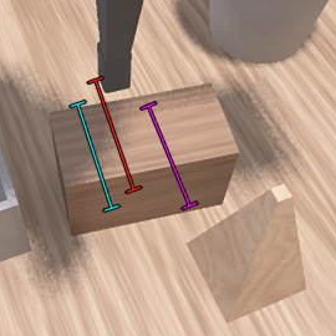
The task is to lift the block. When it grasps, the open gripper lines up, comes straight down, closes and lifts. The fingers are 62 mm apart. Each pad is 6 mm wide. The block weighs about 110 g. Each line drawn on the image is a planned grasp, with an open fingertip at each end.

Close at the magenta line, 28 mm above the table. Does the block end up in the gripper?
Yes.
